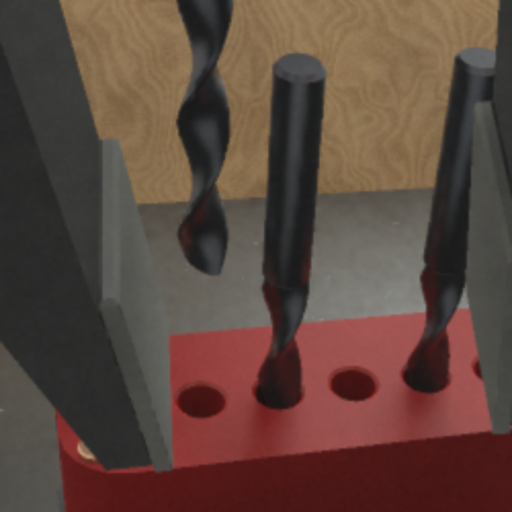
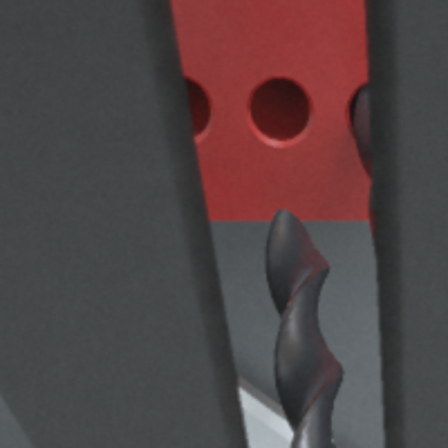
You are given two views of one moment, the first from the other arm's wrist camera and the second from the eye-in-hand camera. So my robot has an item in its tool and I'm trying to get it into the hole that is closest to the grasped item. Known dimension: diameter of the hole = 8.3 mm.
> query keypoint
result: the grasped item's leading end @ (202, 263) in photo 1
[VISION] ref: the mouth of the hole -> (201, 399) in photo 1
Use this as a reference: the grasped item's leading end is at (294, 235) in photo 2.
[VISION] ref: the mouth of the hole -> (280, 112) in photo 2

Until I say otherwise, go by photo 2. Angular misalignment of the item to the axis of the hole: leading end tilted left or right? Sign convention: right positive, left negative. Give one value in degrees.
0.0
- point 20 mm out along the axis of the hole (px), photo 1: (202, 309)
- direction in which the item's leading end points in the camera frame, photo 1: [-0.11, 0.71, 0.70]
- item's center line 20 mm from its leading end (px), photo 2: (305, 338)
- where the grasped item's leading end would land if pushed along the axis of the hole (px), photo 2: (280, 112)
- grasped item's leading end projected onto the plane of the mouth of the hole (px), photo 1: (201, 399)
